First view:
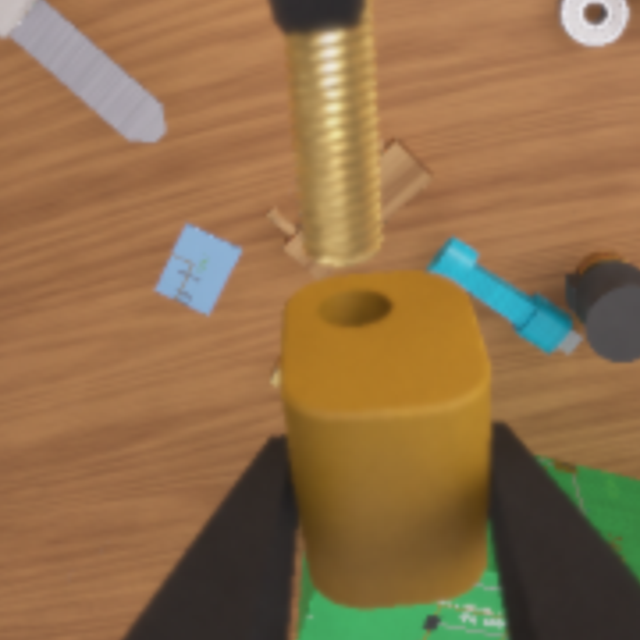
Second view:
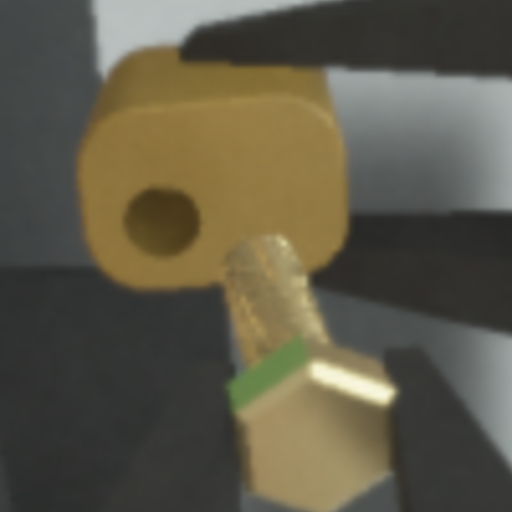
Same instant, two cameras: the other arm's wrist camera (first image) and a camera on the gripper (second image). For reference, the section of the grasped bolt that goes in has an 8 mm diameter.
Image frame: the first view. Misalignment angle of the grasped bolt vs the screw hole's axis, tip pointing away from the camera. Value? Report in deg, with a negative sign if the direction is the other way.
6

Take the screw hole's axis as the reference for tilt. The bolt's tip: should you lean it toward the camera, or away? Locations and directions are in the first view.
toward

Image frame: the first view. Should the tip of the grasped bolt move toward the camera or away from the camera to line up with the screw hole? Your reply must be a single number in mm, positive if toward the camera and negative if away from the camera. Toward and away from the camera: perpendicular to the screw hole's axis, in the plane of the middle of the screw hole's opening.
-10.6

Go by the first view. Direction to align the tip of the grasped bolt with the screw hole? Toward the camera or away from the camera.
Away

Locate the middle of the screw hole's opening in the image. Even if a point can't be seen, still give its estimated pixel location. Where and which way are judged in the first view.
(354, 307)

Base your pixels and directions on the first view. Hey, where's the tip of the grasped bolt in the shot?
(342, 246)

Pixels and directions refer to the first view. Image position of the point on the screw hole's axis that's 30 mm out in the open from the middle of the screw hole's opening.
(336, 51)

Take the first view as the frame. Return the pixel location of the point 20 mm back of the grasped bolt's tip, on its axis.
(330, 52)

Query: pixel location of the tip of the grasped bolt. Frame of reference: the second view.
(259, 268)

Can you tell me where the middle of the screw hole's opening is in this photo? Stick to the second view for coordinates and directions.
(162, 222)

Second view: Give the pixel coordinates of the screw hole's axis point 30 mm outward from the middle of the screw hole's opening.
(146, 347)

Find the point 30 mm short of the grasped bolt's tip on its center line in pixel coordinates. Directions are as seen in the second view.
(307, 410)

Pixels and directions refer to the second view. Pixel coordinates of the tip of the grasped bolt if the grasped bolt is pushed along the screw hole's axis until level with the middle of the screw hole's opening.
(257, 220)

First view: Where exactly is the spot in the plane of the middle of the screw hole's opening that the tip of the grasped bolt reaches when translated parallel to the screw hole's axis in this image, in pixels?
(351, 357)

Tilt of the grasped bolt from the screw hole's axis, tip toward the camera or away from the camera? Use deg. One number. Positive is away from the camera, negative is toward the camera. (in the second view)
1
